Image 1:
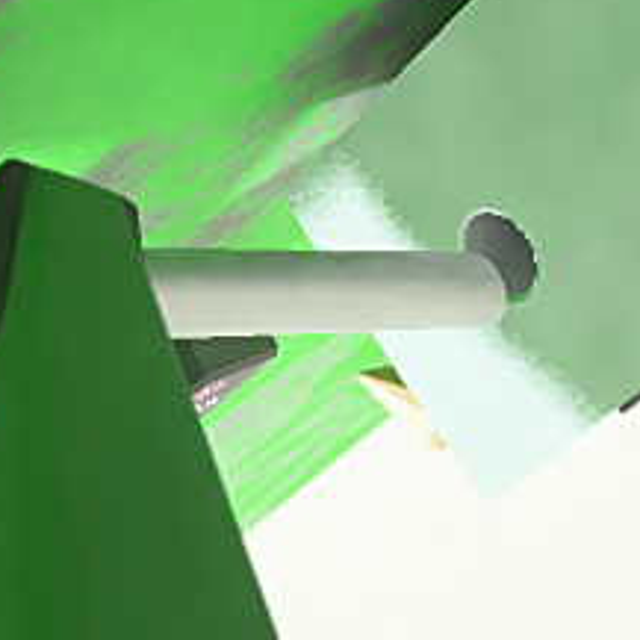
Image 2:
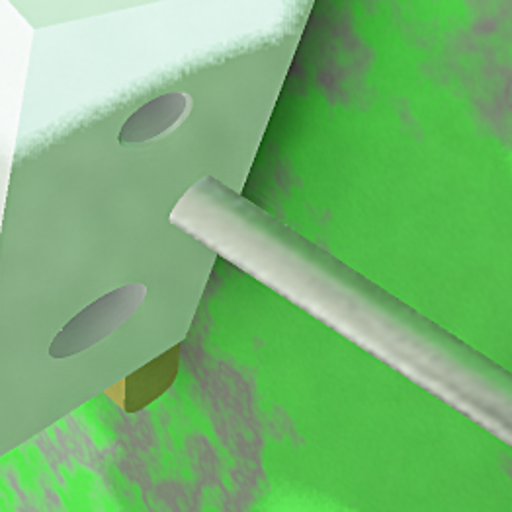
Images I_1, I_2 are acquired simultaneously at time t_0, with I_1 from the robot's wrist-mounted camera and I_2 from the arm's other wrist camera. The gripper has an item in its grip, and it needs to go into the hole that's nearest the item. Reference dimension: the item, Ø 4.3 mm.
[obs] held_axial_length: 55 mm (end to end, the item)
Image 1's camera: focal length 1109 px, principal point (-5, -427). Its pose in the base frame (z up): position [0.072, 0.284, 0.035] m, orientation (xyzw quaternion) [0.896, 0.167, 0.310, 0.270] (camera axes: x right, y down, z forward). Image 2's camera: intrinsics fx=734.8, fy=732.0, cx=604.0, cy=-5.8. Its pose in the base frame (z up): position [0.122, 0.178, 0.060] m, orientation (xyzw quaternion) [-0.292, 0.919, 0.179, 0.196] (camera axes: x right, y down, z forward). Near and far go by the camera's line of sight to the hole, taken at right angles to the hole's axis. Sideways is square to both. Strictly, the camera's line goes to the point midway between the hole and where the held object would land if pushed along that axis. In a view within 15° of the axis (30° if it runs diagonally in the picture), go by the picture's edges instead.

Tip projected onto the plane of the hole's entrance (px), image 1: (524, 260)
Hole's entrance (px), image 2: (157, 120)
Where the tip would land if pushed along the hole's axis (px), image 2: (137, 139)
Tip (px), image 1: (477, 289)
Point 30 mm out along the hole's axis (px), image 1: (247, 398)
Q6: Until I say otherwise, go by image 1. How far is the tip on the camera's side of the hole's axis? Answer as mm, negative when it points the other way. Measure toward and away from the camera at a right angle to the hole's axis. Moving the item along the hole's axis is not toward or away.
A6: 2
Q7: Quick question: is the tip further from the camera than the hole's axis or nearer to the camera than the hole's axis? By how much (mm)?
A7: 2 mm nearer
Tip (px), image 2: (191, 198)
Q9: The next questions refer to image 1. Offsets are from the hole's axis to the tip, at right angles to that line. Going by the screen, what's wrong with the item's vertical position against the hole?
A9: It's low
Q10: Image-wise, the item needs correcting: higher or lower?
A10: Higher
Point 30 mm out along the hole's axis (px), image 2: (407, 392)
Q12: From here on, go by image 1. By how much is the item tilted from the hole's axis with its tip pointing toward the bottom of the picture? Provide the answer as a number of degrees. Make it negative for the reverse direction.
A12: 15
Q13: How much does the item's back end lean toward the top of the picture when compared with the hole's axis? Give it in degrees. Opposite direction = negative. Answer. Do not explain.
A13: 15
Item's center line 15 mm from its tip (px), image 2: (349, 303)
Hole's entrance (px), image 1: (497, 255)
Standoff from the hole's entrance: 7 mm
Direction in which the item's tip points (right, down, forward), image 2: [-0.84, -0.54, 0.02]
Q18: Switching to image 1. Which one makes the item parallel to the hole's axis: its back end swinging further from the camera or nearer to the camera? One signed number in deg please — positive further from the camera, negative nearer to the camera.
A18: -1
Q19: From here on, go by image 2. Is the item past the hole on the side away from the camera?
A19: Yes
